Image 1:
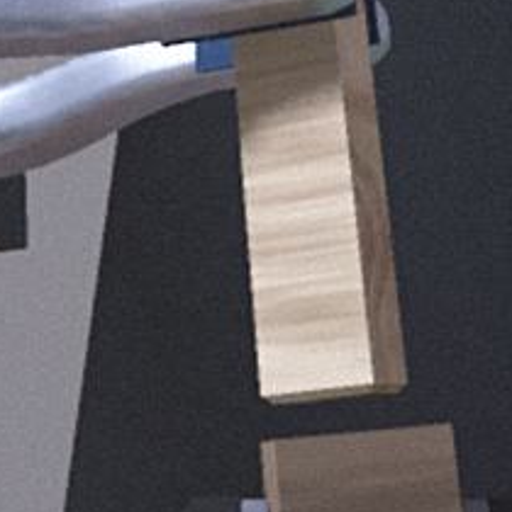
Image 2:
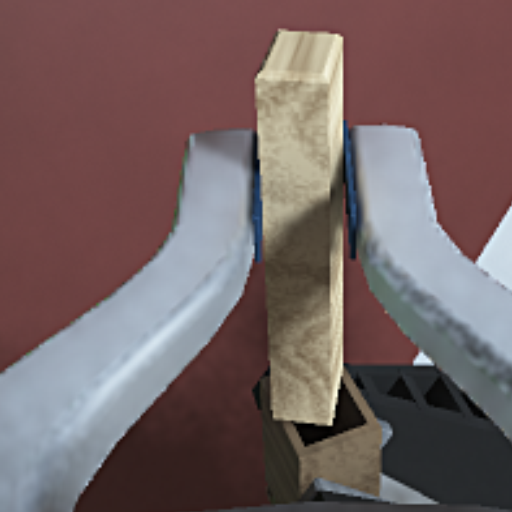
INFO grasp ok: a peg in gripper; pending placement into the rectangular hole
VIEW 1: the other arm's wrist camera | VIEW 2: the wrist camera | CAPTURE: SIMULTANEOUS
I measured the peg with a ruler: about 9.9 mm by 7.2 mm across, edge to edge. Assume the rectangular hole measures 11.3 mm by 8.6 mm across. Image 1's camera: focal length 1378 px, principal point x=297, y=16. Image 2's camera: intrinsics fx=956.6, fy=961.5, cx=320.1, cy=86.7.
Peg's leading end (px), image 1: x=335, y=398
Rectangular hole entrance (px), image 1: x=352, y=433
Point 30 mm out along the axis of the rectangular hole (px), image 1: x=316, y=77
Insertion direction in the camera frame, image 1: [0.09, 0.95, -0.30]
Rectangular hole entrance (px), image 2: x=318, y=402
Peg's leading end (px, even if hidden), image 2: x=309, y=394
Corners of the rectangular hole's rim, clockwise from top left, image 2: x=271, y=382, x=331, y=362, x=368, y=423, x=304, y=446
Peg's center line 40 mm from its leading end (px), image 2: x=302, y=121
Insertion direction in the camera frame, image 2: [0.01, 0.87, 0.49]
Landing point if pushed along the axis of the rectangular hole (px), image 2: x=309, y=411
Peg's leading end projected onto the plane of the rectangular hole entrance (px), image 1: x=339, y=435
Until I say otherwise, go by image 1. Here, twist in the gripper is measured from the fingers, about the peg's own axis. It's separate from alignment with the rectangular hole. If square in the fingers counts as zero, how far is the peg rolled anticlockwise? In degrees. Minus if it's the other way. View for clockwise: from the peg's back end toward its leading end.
-11
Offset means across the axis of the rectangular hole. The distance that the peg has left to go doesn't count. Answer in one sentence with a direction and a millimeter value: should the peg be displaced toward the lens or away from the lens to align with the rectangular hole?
It should be displaced 1.5 mm toward the lens.
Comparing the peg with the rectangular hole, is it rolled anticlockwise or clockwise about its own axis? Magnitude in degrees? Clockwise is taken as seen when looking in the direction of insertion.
Clockwise, 33°
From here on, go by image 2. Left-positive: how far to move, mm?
-1.2 mm
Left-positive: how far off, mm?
1.2 mm
